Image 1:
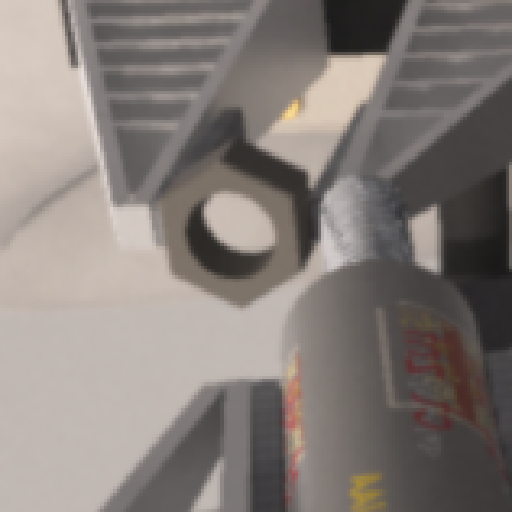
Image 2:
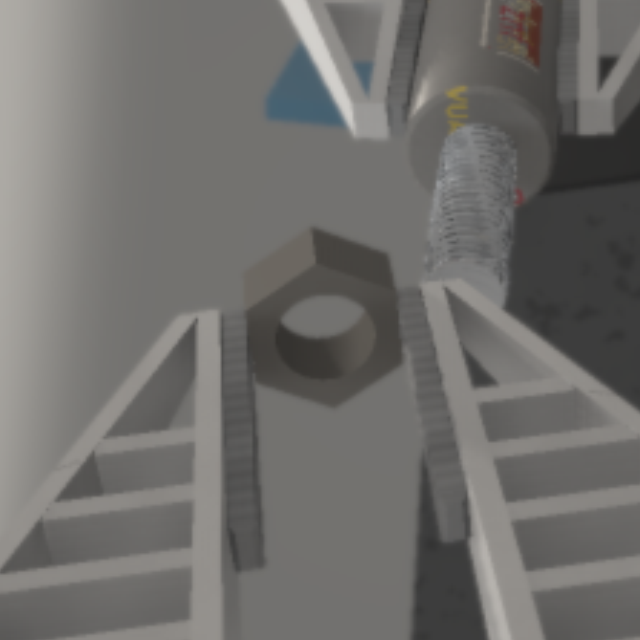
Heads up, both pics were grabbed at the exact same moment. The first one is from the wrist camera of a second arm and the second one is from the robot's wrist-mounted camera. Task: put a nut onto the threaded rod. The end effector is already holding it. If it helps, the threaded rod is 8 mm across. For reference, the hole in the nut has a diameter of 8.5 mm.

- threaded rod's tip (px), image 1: [363, 212]
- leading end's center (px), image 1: [230, 236]
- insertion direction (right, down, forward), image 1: [0.09, 0.53, -0.84]
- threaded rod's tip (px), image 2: [463, 295]
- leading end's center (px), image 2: [320, 297]
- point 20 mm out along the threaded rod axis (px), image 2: [447, 446]
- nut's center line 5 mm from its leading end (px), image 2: [324, 326]
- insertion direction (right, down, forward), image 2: [0.08, -0.61, 0.79]
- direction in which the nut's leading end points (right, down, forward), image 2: [-0.13, -0.50, 0.85]
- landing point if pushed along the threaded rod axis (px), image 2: [325, 273]
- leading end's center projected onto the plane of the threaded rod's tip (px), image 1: [230, 254]
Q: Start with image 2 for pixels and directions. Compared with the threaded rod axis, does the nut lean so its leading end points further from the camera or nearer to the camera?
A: further
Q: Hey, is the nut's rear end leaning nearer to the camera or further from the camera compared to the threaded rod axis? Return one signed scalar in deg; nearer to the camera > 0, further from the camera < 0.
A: 9
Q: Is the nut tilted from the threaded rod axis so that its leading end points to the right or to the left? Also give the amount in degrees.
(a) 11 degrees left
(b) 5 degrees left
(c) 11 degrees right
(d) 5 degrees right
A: a
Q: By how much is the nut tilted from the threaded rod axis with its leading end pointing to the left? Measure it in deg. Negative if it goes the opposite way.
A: 11
